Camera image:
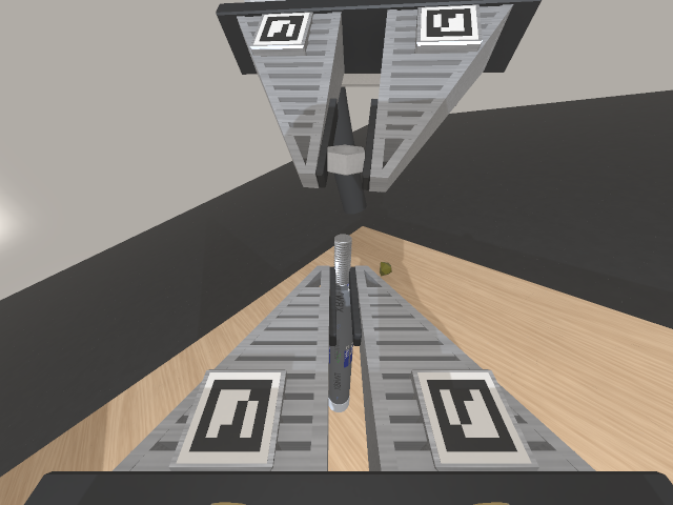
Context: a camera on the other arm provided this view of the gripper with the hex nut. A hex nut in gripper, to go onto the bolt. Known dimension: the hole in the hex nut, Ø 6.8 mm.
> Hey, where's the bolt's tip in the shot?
(343, 238)
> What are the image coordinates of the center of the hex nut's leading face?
(345, 169)
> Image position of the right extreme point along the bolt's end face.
(352, 238)
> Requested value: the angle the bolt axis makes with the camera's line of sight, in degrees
60
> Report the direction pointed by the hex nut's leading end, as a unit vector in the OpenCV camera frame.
[-0.01, 0.80, 0.59]
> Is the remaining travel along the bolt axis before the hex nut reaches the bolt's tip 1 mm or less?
No
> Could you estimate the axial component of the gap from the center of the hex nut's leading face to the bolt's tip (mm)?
22
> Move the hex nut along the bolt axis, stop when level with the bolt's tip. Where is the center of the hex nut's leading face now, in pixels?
(343, 238)
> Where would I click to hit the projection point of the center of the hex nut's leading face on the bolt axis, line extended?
(345, 169)
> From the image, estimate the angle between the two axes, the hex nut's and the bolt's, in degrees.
2
